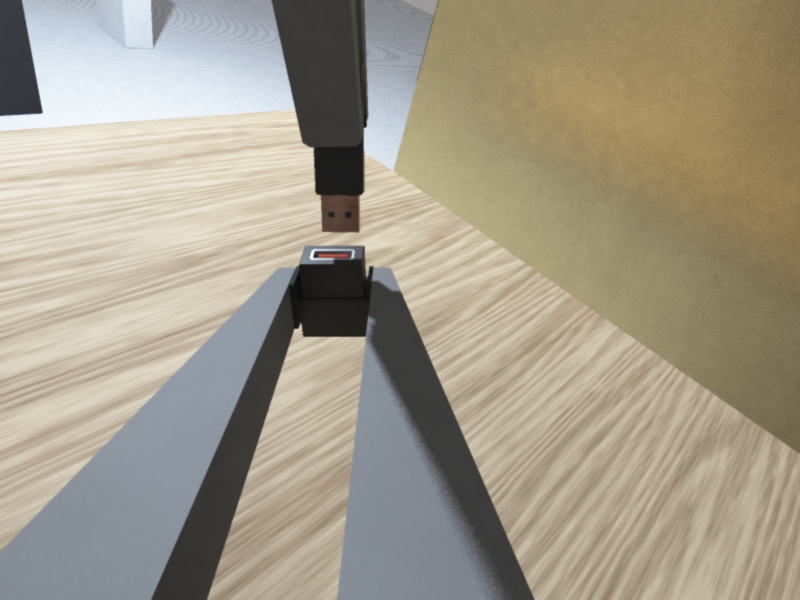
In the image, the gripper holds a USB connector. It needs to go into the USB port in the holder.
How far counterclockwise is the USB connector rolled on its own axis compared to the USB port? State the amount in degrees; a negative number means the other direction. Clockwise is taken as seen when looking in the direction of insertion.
-2
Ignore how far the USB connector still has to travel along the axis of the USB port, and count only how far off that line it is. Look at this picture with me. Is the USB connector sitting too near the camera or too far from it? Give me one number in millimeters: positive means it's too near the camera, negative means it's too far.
-2.1 mm
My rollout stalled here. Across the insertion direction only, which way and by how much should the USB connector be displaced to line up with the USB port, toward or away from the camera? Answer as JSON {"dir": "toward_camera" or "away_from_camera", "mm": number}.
{"dir": "toward_camera", "mm": 2.1}
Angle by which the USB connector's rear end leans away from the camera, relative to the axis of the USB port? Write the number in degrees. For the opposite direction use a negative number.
15
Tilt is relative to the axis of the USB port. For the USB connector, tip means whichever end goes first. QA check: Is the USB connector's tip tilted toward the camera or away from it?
The tip is tilted 15° toward the camera.
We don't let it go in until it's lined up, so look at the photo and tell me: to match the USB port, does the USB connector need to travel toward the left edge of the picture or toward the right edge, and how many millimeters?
Toward the left edge, 3.5 mm
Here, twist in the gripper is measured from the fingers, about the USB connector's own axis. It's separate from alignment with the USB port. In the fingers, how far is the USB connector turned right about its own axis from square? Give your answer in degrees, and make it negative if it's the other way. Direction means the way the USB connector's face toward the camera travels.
0
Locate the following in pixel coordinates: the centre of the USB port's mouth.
[332, 254]
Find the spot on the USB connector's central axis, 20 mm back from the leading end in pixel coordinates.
[339, 167]
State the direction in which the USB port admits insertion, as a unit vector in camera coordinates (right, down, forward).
[0.00, 0.82, 0.58]
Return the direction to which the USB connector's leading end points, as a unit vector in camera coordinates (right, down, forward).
[-0.01, 0.94, 0.33]
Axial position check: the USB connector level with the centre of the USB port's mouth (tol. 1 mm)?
No
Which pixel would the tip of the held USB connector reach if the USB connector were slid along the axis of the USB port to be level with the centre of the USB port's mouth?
[342, 250]
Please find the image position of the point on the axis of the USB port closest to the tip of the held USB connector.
[330, 234]
